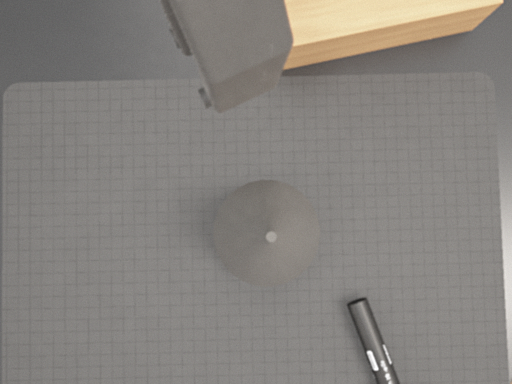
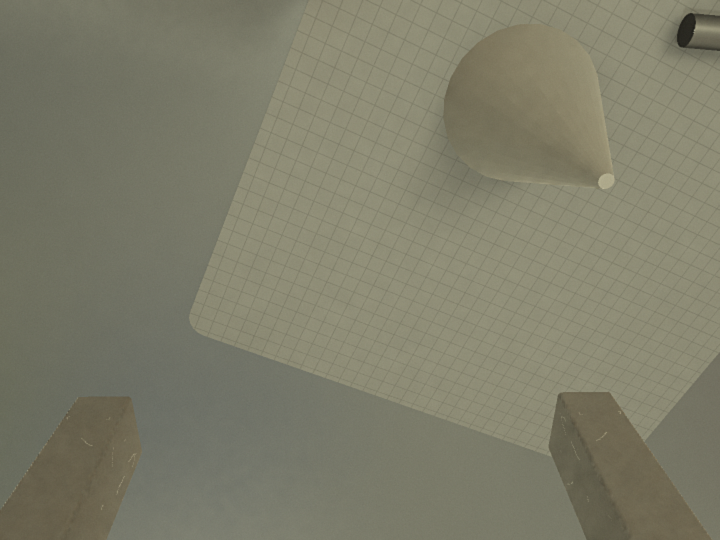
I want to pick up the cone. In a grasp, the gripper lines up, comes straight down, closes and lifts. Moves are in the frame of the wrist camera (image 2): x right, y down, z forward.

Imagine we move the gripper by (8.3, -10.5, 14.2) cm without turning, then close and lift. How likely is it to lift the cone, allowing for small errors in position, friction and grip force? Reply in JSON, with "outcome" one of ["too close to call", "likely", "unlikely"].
{"outcome": "unlikely"}

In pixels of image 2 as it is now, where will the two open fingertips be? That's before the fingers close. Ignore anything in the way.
(484, 60) and (654, 60)

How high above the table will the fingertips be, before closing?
8.2 cm
